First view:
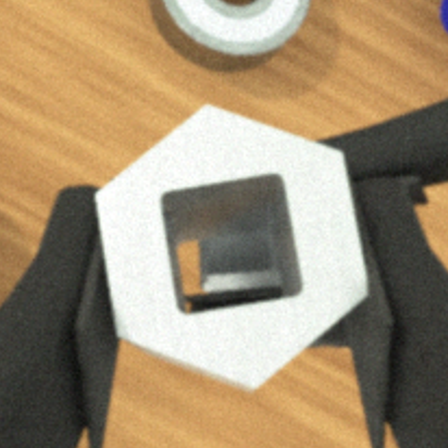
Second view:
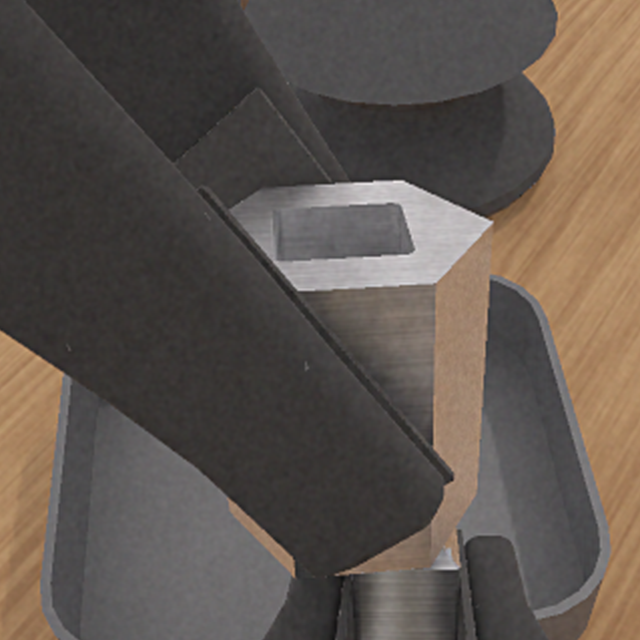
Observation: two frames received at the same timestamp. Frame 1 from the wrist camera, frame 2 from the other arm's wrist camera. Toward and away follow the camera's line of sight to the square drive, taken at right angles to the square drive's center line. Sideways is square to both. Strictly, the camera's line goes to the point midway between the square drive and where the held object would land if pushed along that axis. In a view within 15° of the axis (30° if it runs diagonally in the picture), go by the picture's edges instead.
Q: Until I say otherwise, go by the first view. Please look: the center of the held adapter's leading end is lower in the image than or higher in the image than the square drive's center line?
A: lower
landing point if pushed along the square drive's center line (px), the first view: (238, 286)
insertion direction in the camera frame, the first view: [0.29, 0.14, 0.95]
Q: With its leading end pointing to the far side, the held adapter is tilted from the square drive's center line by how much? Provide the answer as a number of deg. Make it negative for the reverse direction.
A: 12
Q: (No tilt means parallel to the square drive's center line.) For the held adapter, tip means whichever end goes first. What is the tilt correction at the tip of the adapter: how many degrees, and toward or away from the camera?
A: 12° toward the camera
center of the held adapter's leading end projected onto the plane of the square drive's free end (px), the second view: (355, 531)
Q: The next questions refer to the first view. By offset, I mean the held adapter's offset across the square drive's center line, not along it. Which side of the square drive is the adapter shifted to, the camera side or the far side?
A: The camera side, 3.1 mm.
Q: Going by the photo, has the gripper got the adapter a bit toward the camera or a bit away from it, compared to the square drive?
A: A bit toward the camera, 3.1 mm.
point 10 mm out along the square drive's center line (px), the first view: (219, 229)
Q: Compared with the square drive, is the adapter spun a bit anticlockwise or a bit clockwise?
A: anticlockwise
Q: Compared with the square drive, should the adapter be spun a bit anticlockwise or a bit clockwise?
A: clockwise
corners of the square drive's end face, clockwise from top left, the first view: (200, 208), (273, 200), (277, 275), (203, 281)
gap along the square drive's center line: 3.5 mm
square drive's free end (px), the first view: (238, 241)
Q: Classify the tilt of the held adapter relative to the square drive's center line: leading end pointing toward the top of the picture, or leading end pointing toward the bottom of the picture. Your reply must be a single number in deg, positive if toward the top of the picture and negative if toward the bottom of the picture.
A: -7
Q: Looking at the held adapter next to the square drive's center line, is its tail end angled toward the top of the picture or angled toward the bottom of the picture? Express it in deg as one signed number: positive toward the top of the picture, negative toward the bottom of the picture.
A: 7
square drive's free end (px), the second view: (406, 532)
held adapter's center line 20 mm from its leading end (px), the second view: (346, 353)
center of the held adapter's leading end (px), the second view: (354, 504)
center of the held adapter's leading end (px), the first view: (231, 283)
